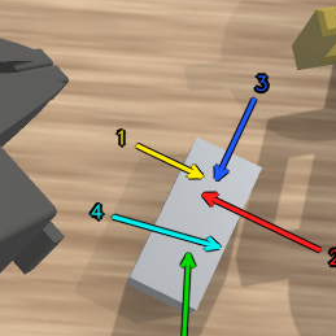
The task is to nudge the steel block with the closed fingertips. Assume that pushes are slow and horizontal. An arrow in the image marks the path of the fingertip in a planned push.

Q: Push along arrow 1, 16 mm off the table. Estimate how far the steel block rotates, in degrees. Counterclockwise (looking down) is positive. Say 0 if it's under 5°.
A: -22
